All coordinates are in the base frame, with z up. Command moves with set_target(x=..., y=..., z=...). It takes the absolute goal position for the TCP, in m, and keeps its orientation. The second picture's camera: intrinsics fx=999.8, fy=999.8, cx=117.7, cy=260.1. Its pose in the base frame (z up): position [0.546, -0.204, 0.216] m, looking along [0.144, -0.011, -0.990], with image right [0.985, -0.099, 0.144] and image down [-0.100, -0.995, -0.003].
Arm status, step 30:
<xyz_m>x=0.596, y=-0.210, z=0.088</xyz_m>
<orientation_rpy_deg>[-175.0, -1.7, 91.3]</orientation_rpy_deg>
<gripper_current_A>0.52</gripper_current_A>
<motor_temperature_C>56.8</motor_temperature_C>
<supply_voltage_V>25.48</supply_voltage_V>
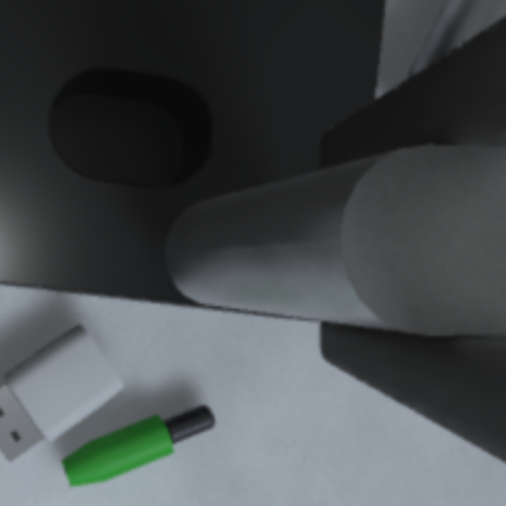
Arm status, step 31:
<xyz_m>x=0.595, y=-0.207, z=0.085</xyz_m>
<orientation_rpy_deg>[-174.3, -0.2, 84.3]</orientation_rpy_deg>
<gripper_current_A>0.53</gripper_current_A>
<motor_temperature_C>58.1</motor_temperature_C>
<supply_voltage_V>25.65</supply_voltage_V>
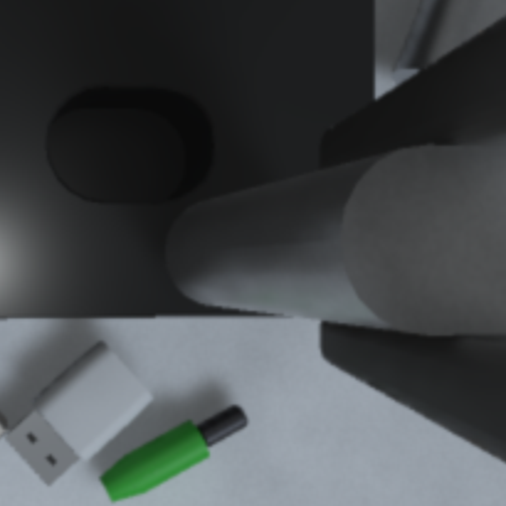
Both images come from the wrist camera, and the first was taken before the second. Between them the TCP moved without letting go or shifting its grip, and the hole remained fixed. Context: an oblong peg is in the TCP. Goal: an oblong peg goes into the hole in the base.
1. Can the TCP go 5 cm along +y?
set_target(x=0.595, y=-0.157, z=0.085)
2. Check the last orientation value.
[-174.3, -0.2, 84.3]
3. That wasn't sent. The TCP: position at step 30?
x=0.596, y=-0.210, z=0.088
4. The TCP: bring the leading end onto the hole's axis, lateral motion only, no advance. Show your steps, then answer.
Now at x=0.595, y=-0.207, z=0.085
Move by x=-0.017, y=0.022, z=0.000
x: 0.595 - 0.017 = 0.578
y: -0.207 + 0.022 = -0.185
z: 0.085 + 0.000 = 0.085
Final answer: set_target(x=0.578, y=-0.185, z=0.085)
